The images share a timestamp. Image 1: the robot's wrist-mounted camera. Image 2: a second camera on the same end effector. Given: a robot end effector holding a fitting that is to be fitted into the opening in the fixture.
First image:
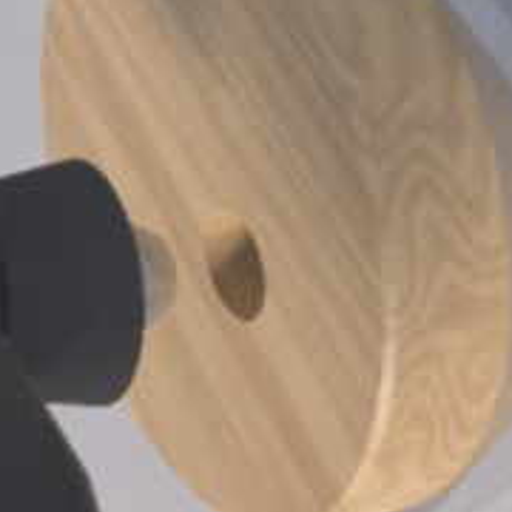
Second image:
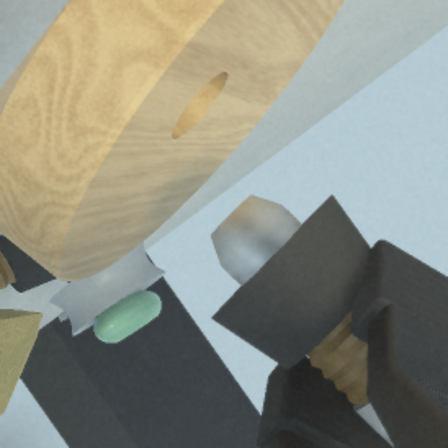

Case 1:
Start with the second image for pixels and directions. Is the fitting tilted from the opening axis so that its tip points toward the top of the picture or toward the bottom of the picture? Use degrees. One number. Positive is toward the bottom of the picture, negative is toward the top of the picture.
-6
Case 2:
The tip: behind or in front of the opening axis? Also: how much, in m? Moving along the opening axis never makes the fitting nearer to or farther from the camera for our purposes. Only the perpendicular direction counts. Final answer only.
In front, 0.0027 m
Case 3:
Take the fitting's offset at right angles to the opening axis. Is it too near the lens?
Yes
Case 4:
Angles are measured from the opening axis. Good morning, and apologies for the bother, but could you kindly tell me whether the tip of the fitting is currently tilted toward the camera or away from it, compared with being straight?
Toward
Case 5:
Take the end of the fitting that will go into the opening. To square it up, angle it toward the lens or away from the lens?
Away from the lens
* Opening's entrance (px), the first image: [233, 264]
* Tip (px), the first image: [156, 273]
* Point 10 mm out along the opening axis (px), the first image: [159, 281]
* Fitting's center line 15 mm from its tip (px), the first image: [33, 285]
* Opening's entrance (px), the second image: [200, 105]
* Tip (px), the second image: [230, 215]
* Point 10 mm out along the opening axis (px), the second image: [249, 144]
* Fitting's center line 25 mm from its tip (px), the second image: [346, 327]
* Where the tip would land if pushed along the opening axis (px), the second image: [154, 154]
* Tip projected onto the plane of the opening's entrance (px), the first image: [276, 247]
